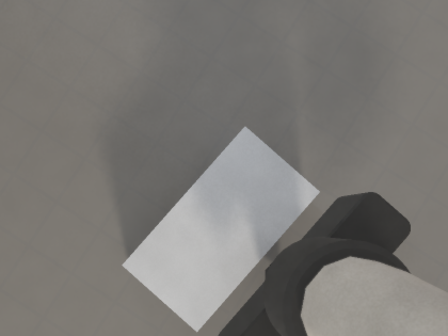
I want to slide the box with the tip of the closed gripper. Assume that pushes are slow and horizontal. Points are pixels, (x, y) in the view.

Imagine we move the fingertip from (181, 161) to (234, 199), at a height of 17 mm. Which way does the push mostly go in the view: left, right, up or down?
right

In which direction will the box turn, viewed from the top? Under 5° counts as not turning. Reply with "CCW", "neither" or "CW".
CW
